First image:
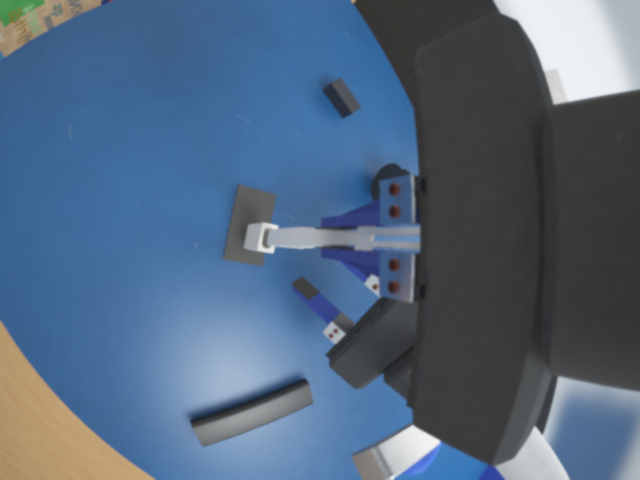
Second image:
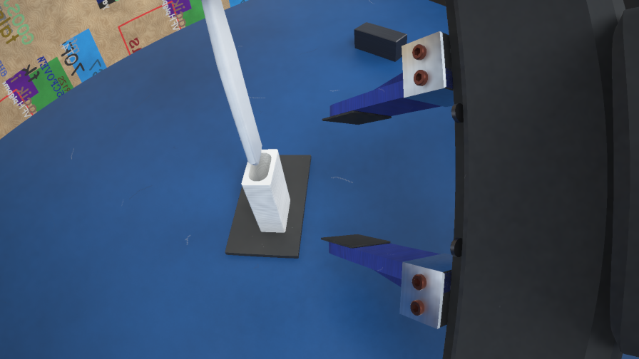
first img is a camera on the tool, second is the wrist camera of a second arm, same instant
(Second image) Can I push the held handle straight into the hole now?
Yes. It's lined up and straight, so guide it straight in.
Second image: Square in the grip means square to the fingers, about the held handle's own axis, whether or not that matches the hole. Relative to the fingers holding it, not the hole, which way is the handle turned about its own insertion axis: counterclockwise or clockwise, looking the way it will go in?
Clockwise
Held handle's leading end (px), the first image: [269, 237]
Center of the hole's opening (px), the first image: [268, 237]
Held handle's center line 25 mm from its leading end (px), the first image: [282, 237]
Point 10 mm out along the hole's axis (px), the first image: [272, 238]
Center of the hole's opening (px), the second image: [260, 166]
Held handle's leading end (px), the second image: [256, 159]
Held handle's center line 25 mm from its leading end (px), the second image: [244, 118]
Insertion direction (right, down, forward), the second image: [0.09, 0.64, 0.76]
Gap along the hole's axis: 4.9 mm
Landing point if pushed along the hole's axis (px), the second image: [259, 166]
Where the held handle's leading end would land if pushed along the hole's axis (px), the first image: [267, 237]
